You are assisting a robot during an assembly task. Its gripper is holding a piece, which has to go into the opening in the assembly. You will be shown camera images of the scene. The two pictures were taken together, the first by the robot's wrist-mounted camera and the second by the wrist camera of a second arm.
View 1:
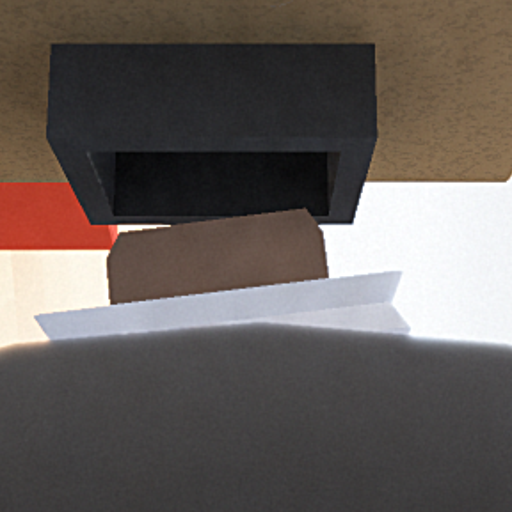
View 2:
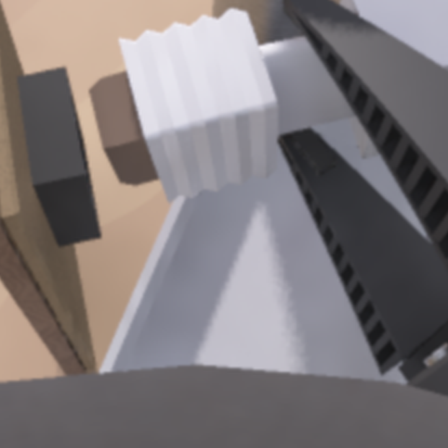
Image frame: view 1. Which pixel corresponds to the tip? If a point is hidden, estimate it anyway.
[219, 238]

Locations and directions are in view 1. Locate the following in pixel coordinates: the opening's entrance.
[217, 186]

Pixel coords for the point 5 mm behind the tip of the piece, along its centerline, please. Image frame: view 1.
[223, 282]

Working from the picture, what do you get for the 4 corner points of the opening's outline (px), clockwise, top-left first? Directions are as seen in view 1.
[85, 151], [341, 151], [328, 216], [113, 216]

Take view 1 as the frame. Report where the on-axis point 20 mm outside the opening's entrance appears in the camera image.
[215, 370]

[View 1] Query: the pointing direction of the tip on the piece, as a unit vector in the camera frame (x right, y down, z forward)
[-0.11, -0.98, 0.17]

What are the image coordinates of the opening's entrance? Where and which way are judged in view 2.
[84, 156]

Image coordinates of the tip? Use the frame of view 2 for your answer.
[104, 138]

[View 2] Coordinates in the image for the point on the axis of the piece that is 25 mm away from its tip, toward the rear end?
[221, 105]

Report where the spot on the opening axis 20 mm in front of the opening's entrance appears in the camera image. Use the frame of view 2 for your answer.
[180, 137]

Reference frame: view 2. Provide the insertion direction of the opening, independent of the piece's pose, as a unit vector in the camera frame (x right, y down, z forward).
[-0.98, 0.20, -0.05]

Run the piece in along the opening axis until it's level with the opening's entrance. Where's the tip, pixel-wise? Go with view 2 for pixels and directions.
[82, 142]

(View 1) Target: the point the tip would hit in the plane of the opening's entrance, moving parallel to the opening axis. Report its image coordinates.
[219, 197]

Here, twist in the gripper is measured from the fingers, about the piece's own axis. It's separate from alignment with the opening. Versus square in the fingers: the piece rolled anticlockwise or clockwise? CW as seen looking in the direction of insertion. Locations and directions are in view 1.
Anticlockwise

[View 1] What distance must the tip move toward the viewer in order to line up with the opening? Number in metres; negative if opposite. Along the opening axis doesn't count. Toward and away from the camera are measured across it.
0.0032

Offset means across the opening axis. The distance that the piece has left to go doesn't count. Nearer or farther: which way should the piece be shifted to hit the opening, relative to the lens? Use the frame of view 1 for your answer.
Nearer

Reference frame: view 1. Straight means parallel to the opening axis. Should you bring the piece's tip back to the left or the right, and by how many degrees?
The right, 6°

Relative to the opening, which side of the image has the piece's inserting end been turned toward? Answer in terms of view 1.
Left

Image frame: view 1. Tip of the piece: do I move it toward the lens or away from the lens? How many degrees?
Away from the lens, 2°

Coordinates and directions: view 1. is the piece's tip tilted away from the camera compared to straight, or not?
no

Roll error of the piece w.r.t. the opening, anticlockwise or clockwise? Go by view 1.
Anticlockwise

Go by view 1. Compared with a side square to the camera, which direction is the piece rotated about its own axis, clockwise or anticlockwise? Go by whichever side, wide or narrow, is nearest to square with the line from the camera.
Anticlockwise

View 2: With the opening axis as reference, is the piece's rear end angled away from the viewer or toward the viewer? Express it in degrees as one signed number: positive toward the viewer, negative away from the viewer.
5

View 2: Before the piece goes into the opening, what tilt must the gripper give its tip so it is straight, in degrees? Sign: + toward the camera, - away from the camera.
+5°
